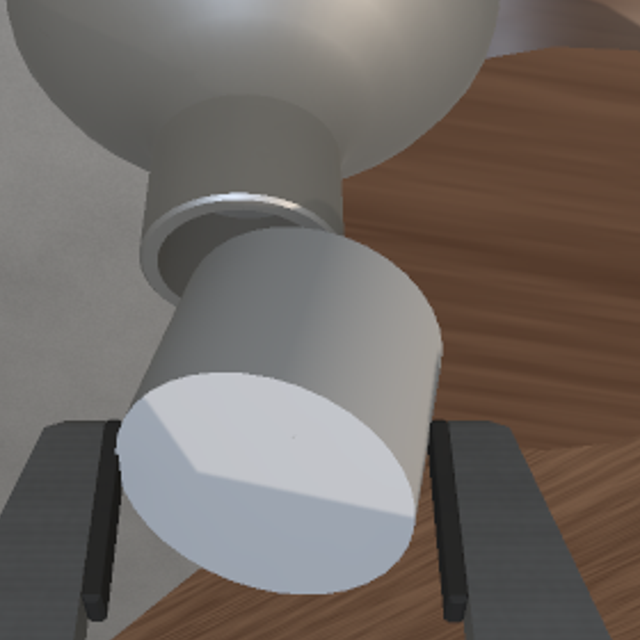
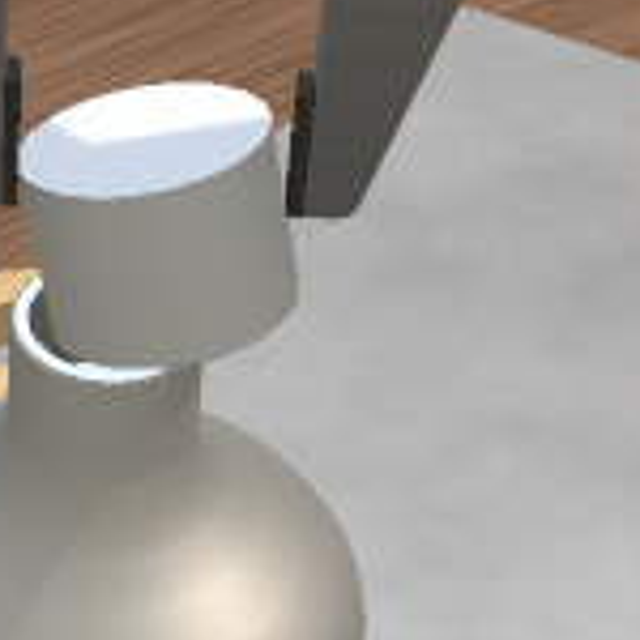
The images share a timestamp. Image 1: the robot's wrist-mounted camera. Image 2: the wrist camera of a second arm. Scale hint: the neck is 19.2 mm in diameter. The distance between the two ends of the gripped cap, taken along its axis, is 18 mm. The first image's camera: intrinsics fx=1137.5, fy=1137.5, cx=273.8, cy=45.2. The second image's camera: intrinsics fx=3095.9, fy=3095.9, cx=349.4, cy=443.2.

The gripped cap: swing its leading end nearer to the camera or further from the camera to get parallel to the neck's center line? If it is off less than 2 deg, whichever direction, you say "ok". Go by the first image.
Nearer
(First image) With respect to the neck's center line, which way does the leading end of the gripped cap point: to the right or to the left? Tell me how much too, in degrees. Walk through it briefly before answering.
Leading end at [310, 332]
10 mm back along its center line: [285, 412]
If it were straight, that would be at [312, 431]
The difference has a component of 27.4 px to the left
At about 11.84 px/mm, that's 27.4 / 11.84 = 2.3 mm
Its tail end leans asin(2.3 / 10) = 13° that way, so its leading end points to the right
So: Right, 13 deg
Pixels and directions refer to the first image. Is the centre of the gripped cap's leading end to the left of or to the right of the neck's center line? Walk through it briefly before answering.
Leading end at [310, 332], neck at [241, 265]
Gap along the axis ≈ 4.7 mm
Pushed straight on, it lands at [310, 289]
Its miss has a component of 68.4 px to the right
Scale that way ≈ 10.68 px/mm
Offset = 68.4 / 10.68 = 6.4 mm
So: Right
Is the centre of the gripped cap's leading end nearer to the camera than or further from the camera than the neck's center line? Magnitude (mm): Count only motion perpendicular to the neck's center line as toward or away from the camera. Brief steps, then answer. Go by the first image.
The first image: leading end at [310, 332], neck at [241, 265]
The second image: leading end at [176, 308], neck at [108, 319]
Let g be the gap along the axis, d the offset away from the first image's camera, and s the offset to the right in the first image
s ≈ 6.4 mm
In the first image it looks 5.7 mm out along the axis: 0.79 g + 0.61 d - 0.02 s = 5.7
In the second image it looks 1.4 mm out along the axis: 0.77 g - 0.64 d + 0.01 s = 1.4
Solving: g = 4.7 mm, d = 3.5 mm
So: Further, 3.5 mm
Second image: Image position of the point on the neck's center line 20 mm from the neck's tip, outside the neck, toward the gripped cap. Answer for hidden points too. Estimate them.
[118, 155]
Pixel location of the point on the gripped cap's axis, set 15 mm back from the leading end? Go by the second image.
[149, 168]
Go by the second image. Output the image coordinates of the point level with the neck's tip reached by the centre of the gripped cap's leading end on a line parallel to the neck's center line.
[173, 346]
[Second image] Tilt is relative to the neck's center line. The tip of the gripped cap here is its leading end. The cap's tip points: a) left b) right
b
